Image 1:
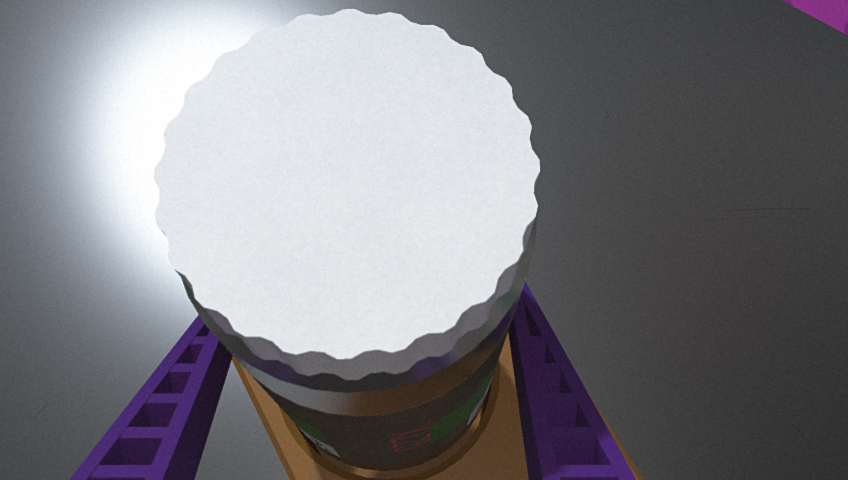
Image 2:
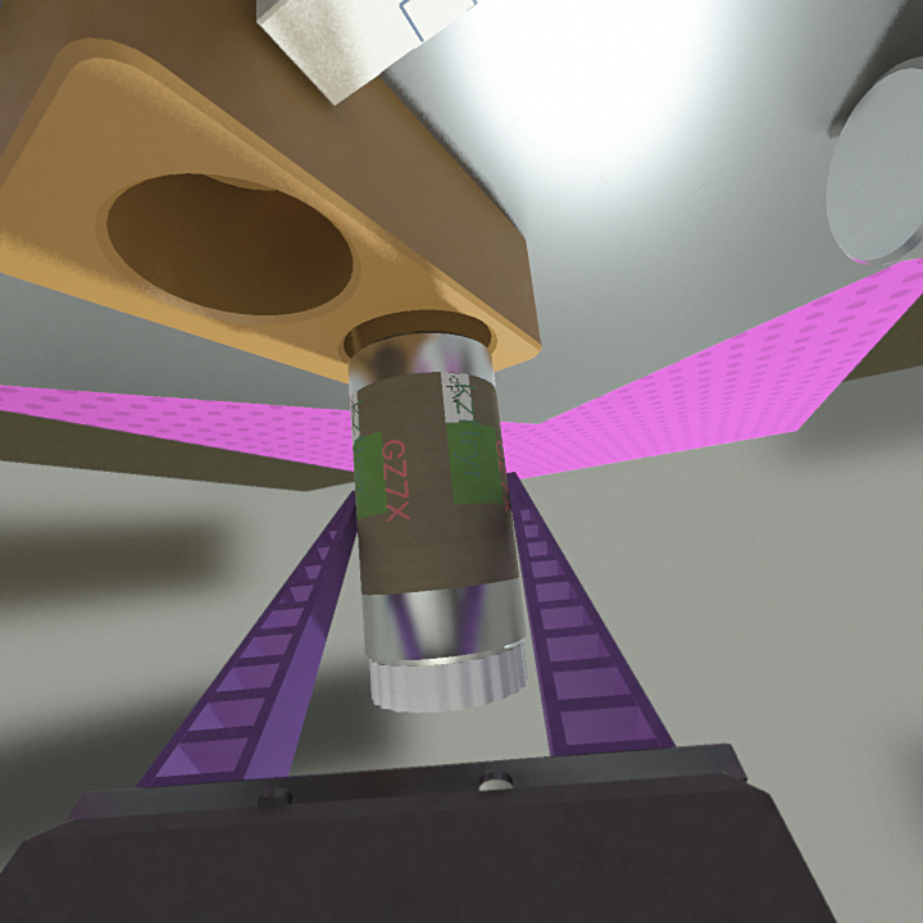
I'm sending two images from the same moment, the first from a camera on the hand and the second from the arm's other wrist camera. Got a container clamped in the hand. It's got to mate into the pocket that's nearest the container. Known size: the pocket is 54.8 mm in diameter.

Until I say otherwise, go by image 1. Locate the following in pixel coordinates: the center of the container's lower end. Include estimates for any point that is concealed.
(386, 365)
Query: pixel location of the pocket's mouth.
(387, 369)
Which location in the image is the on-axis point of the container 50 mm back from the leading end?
(374, 308)
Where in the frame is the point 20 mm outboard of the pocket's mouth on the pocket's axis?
(383, 351)
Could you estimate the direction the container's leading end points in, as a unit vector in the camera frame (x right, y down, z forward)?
[0.00, 0.37, 0.93]
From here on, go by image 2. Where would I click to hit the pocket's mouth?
(419, 350)
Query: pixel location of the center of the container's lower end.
(420, 362)
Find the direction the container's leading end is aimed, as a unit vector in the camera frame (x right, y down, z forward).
[-0.10, -0.97, 0.20]
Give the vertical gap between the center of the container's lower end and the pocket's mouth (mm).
4.5 mm
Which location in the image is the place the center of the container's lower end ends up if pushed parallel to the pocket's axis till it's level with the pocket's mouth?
(419, 350)
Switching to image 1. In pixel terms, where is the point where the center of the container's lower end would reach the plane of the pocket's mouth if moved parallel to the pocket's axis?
(387, 369)
